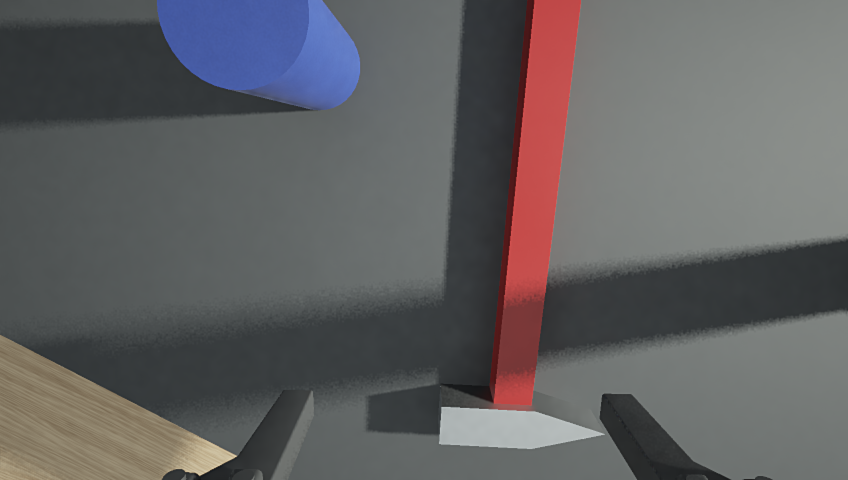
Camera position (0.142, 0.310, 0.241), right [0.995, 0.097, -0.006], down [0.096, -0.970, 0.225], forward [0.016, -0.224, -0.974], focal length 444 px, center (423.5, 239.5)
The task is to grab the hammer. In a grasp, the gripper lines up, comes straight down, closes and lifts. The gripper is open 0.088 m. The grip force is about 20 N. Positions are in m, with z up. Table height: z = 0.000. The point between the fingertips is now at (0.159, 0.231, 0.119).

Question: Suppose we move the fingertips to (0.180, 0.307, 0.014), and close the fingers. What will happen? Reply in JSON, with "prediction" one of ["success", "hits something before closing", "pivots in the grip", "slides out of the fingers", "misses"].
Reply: {"prediction": "pivots in the grip"}

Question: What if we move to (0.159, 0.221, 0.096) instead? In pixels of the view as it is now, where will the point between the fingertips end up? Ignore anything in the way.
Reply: (449, 390)

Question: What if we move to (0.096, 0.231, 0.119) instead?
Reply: (249, 386)

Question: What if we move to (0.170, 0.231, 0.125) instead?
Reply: (492, 418)

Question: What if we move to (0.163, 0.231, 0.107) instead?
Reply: (465, 383)
